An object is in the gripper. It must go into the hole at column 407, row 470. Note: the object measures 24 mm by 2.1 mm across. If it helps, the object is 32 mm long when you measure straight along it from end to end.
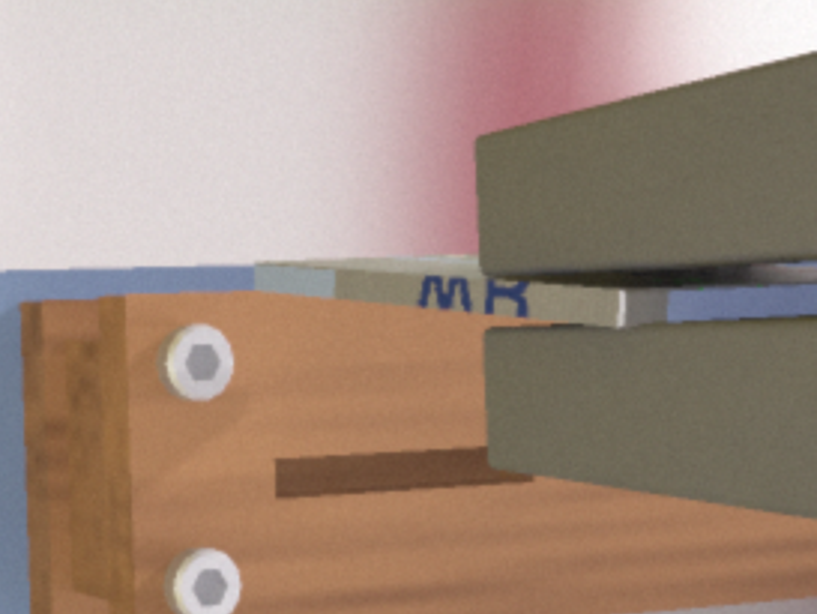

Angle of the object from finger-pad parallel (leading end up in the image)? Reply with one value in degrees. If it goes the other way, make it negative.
+6
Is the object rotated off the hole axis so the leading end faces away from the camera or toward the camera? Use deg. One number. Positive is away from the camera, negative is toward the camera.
-1
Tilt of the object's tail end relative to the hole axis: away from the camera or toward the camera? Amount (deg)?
away, 1°
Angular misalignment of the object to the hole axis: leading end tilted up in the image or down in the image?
up
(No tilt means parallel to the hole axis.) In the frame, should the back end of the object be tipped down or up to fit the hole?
up
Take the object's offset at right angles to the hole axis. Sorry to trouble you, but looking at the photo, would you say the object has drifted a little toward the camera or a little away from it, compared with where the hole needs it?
toward
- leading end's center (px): (390, 270)
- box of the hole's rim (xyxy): [274, 443, 534, 499]
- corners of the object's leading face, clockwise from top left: (252, 261), (521, 251), (520, 278), (252, 290)
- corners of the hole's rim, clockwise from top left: (274, 458), (533, 443), (534, 482), (275, 499)
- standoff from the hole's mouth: 9.1 mm
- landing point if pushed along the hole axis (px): (310, 276)
